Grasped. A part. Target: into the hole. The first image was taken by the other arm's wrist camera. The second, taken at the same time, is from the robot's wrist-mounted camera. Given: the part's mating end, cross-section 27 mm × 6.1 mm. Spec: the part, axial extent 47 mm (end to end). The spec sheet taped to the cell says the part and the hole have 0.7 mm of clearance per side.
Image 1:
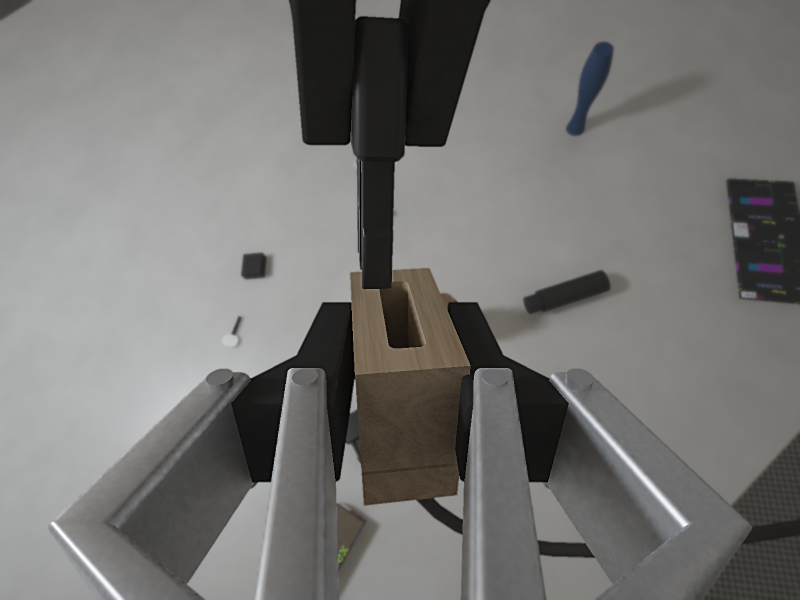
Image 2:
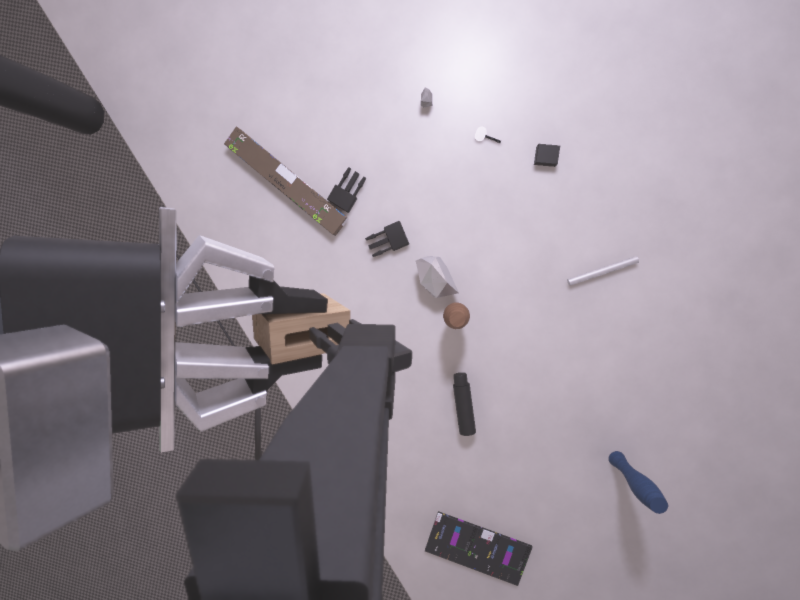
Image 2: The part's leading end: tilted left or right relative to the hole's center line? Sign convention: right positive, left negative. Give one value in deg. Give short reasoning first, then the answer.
Leading end at (332, 328)
10 mm back along its center line: (341, 335)
If it were straight, that would be at (340, 335)
The difference has a component of 1.2 px right
At about 1.97 px/mm, that's 1.2 / 1.97 = 0.6 mm
Its back end leans asin(0.6 / 10) = 3° that way, so its leading end points left
Final answer: -3
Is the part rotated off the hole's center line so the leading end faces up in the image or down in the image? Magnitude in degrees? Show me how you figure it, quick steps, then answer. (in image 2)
Leading end at (332, 328)
10 mm back along its center line: (341, 335)
If it were straight, that would be at (340, 335)
The difference has a component of 0.9 px down in the image
At about 1.93 px/mm, that's 0.9 / 1.93 = 0.5 mm
Its back end leans asin(0.5 / 10) = 3° that way, so its leading end points up in the image
Final answer: 3° up
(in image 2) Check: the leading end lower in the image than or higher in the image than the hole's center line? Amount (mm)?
5.1 mm higher
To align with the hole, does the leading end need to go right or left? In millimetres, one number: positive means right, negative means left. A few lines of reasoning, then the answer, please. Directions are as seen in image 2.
Leading end at (332, 328), hole at (312, 336)
Gap along the axis ≈ 7.7 mm
Pushed straight in, it lands at (326, 324)
Its miss has a component of 14.5 px right
Scale that way ≈ 1.89 px/mm
Offset = 14.5 / 1.89 = 7.7 mm
Final answer: -7.7
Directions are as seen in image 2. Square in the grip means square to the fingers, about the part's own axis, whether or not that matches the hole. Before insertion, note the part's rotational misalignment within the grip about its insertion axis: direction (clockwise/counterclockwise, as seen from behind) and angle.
Clockwise, 3°
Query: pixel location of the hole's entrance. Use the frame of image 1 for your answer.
(399, 310)
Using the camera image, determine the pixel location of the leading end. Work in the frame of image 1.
(372, 267)
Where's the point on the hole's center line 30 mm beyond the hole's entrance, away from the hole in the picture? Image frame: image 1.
(399, 177)
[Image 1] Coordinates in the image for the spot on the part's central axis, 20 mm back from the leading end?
(373, 178)
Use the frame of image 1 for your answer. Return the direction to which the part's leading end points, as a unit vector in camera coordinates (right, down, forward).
[-0.03, 0.90, 0.44]
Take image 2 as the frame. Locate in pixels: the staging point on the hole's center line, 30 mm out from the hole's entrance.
(336, 358)
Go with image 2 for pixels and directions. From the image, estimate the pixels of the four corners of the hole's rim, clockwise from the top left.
(284, 334), (338, 324), (338, 338), (285, 348)
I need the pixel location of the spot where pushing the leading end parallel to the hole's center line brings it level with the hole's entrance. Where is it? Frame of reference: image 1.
(373, 295)
